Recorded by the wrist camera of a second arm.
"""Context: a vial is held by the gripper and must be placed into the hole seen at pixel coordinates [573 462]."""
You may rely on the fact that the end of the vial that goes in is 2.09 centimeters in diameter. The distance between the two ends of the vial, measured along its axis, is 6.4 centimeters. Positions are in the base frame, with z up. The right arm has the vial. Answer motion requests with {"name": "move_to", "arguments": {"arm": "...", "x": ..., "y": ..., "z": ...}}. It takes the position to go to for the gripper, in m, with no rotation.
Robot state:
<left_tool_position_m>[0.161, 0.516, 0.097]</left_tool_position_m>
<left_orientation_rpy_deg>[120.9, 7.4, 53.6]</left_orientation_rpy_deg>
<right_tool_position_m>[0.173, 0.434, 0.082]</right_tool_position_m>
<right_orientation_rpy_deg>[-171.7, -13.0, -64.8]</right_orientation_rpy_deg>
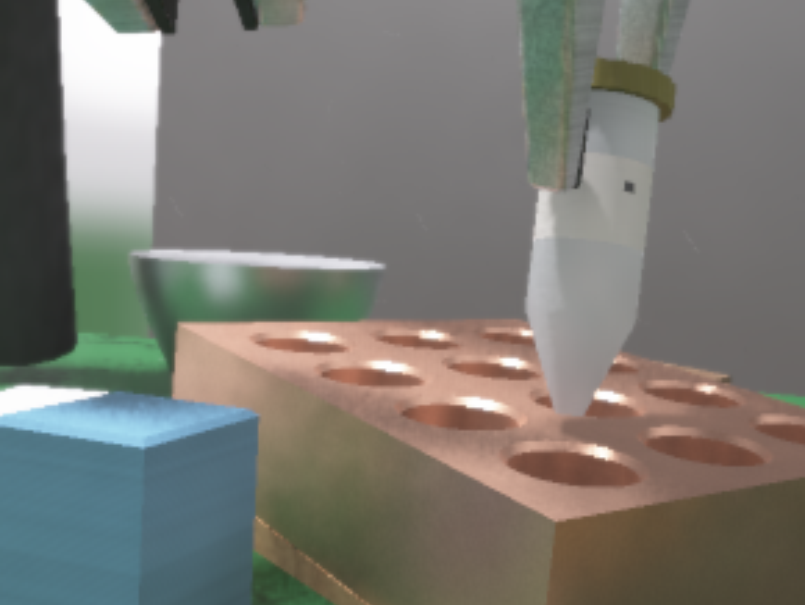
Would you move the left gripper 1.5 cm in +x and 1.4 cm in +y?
{"name": "move_to", "arguments": {"arm": "left", "x": 0.176, "y": 0.530, "z": 0.097}}
